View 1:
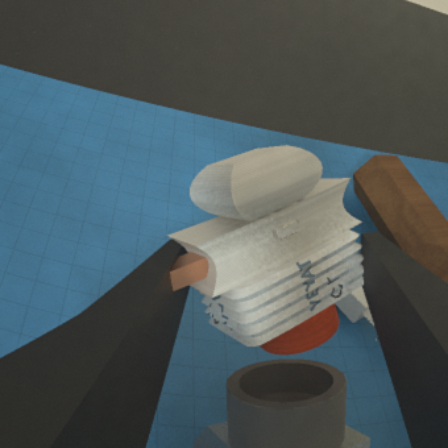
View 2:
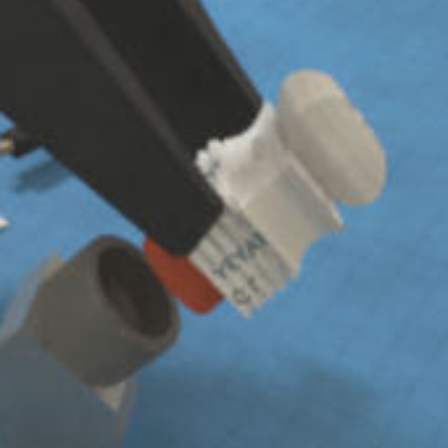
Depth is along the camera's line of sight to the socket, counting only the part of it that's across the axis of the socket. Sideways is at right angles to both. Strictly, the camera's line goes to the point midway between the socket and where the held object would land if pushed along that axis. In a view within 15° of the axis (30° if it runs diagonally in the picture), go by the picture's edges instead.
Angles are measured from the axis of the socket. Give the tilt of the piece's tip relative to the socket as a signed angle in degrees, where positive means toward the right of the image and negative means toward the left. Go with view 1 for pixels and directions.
+14°
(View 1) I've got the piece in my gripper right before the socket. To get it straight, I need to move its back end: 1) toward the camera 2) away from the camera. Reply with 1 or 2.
2
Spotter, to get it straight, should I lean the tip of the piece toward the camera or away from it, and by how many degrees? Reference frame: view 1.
Toward the camera, 9°
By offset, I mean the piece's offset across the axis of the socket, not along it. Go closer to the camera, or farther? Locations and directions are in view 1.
Closer.
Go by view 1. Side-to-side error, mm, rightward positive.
3.7 mm
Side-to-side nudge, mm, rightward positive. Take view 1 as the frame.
-3.7 mm
